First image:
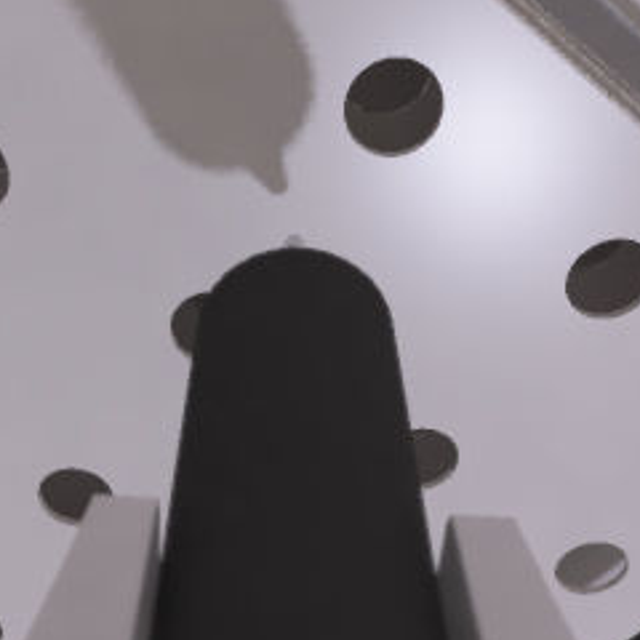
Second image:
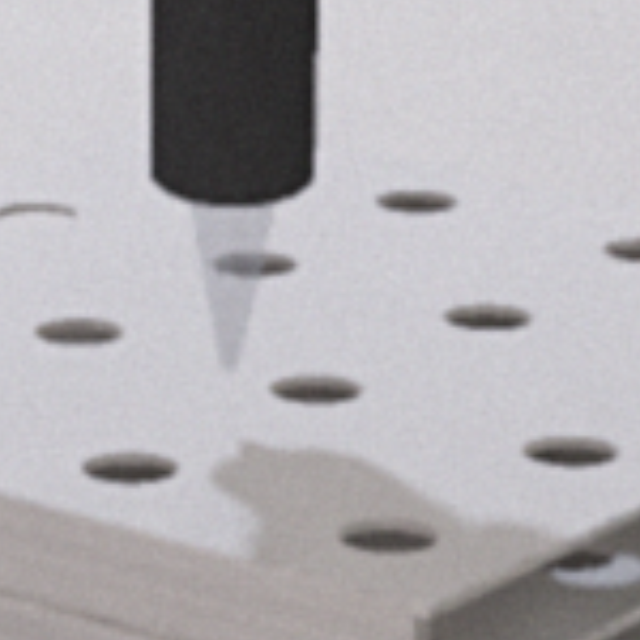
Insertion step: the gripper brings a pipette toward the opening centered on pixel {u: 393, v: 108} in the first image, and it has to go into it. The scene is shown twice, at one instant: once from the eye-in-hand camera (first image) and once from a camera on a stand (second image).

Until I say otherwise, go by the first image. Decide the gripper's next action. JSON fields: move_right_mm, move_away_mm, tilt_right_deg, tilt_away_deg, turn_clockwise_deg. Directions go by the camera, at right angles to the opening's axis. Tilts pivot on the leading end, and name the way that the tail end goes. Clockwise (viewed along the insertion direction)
{"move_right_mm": 14.2, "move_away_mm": -11.8, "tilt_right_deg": 0, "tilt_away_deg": 4, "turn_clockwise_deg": 0}
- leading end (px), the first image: (294, 242)
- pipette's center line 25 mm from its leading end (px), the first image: (294, 334)
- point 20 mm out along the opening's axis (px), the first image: (408, 174)
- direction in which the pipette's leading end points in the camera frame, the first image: [0.02, -0.59, 0.80]
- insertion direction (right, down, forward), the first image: [0.01, -0.65, 0.76]
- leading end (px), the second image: (229, 367)
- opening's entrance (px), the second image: (130, 468)
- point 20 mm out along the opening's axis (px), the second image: (130, 318)
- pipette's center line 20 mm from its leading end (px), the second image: (231, 222)
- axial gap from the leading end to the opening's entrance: 9 mm
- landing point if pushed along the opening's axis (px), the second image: (228, 433)
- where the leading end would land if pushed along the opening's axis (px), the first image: (293, 211)
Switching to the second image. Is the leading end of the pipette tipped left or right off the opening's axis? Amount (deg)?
0°
